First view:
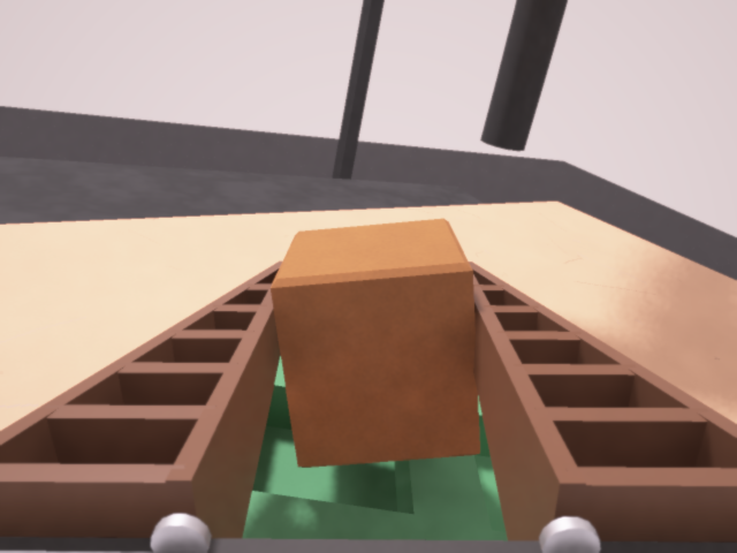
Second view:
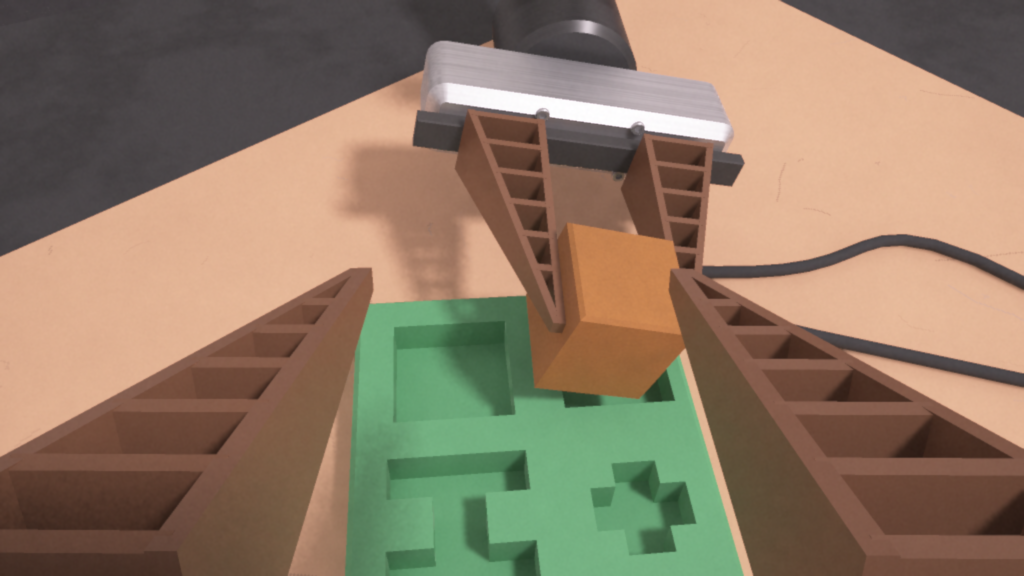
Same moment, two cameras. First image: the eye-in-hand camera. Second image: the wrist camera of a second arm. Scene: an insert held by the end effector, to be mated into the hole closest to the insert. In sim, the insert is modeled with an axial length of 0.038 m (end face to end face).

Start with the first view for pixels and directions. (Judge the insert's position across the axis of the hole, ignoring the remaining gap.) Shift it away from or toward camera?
Toward
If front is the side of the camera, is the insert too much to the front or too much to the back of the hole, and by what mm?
Too much to the back, 2.2 mm.
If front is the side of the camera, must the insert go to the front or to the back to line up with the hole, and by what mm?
To the front, 2.2 mm.
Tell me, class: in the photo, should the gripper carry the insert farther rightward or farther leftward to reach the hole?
It should carry it farther leftward.
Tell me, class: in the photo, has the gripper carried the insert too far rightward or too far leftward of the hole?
It has carried it too far rightward.
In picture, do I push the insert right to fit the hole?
No
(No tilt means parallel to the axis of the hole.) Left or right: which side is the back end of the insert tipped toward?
Left
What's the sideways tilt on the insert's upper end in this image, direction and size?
Left, 16.9°
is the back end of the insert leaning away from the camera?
yes
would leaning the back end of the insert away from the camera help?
no
